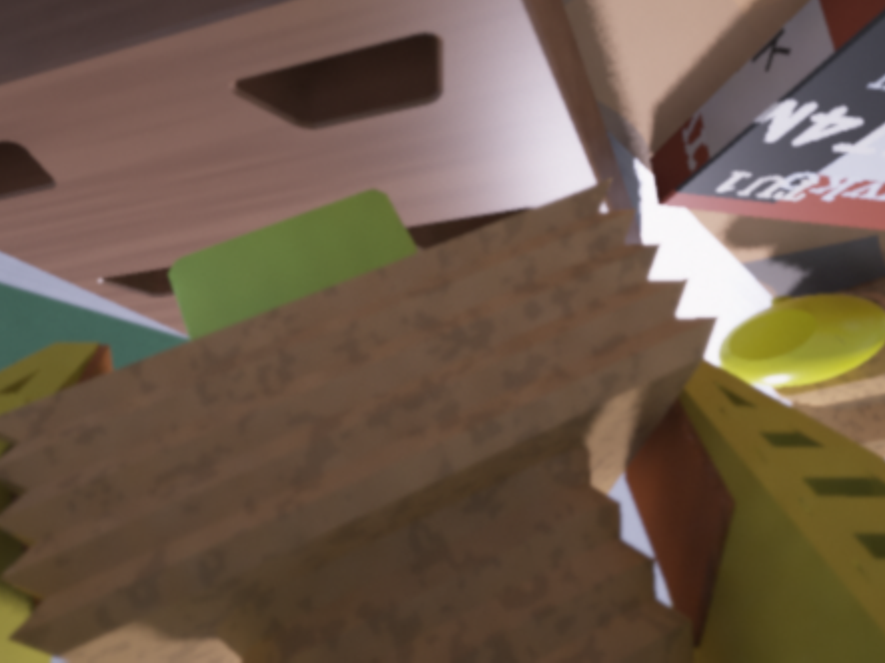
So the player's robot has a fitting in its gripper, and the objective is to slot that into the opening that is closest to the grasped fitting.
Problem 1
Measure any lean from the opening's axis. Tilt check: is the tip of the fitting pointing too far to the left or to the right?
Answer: left

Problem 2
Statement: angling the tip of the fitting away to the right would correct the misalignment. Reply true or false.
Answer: true

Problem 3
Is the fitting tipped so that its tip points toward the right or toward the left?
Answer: Its tip points toward the left.

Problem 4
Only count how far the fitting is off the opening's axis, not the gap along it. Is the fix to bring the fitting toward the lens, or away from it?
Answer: Toward the lens, 7 mm.

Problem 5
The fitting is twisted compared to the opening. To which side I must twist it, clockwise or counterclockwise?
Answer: Counterclockwise

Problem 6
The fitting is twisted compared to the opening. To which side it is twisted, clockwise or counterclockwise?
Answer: Clockwise

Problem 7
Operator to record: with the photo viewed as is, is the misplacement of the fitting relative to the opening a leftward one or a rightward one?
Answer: Leftward

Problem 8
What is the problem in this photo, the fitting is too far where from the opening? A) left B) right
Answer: A

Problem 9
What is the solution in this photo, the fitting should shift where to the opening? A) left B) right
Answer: B

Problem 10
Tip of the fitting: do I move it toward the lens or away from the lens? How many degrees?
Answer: Toward the lens, 13°

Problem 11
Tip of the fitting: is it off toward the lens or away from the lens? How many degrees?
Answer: Away from the lens, 13°
